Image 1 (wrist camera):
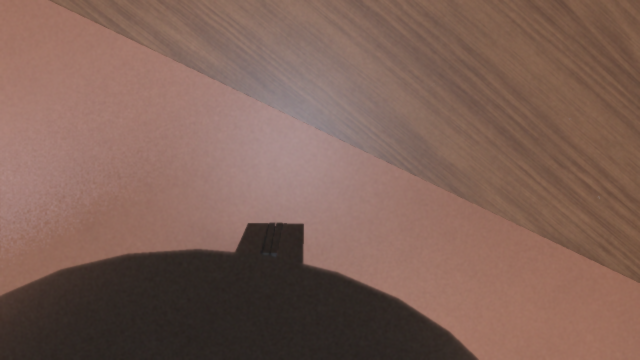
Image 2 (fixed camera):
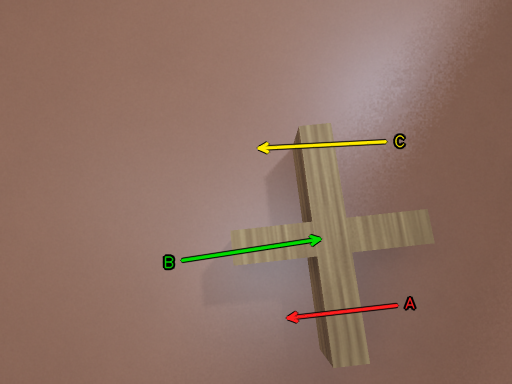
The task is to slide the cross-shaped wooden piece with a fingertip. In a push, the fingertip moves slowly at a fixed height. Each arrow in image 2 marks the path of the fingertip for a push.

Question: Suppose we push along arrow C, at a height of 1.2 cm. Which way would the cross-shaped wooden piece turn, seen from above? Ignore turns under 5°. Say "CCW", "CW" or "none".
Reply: CCW

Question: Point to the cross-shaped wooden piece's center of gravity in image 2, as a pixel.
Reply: (325, 239)
